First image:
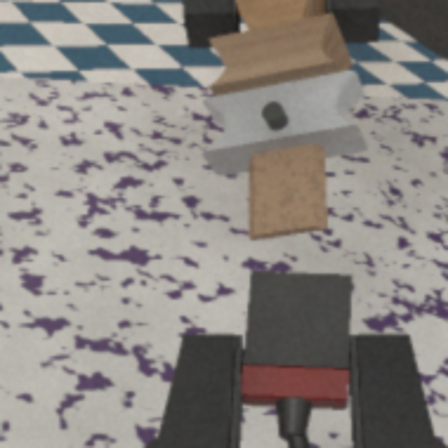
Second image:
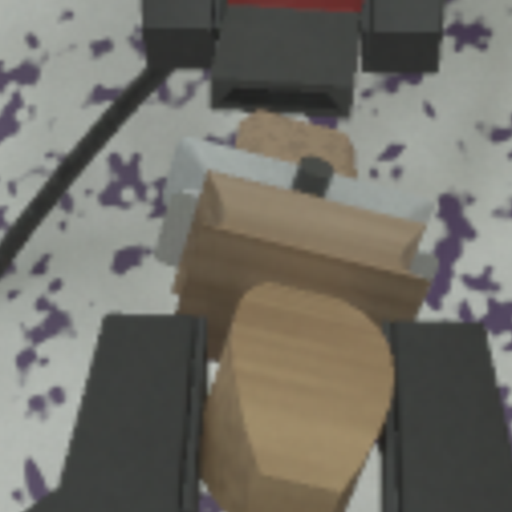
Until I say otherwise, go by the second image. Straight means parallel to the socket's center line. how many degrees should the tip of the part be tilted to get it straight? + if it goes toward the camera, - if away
+5°

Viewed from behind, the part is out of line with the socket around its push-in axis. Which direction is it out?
Clockwise

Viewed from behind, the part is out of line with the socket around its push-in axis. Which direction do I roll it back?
Counterclockwise

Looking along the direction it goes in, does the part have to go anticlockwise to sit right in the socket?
Yes

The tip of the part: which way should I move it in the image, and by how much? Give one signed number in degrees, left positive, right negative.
-4°

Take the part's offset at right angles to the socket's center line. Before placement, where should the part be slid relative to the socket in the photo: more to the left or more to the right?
It should be slid more to the left.

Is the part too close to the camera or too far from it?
Too close
